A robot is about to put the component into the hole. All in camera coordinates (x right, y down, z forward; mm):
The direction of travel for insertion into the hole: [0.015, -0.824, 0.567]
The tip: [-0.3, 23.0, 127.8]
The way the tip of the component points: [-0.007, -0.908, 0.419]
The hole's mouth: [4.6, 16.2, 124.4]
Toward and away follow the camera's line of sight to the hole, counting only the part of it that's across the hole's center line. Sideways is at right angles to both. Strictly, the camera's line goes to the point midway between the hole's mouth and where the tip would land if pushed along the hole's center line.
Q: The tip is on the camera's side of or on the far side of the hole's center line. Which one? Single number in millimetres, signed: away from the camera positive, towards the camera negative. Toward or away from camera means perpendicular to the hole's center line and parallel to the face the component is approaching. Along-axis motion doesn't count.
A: 6.6
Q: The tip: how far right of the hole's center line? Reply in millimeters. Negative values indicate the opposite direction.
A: -5.0
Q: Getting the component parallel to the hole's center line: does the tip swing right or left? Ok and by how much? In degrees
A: Right, 1.2°
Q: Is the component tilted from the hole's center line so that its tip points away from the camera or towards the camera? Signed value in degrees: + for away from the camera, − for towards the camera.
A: -9.8
